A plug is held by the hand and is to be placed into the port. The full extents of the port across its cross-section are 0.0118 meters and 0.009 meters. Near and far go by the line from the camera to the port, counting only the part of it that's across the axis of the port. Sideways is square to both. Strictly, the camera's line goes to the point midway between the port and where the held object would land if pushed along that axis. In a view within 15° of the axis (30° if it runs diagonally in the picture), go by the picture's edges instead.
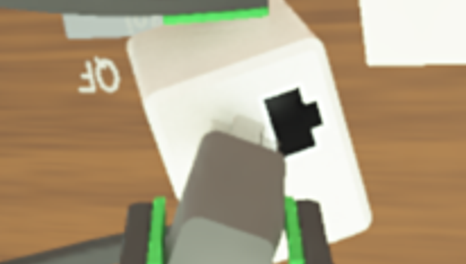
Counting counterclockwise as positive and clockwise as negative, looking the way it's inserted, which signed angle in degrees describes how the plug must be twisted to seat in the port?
-54°
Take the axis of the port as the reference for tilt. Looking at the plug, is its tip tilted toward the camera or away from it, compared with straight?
away
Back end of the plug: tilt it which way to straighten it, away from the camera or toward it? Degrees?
Away from the camera, 8°
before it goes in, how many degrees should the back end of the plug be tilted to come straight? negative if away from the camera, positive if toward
-8°
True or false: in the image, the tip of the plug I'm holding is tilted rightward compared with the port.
True
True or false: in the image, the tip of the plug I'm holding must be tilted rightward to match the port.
False
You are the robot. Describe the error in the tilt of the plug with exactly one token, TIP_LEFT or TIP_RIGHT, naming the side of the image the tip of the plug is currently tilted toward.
TIP_RIGHT
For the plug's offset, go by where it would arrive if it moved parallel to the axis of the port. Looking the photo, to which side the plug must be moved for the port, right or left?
Right
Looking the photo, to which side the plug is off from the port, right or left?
Left
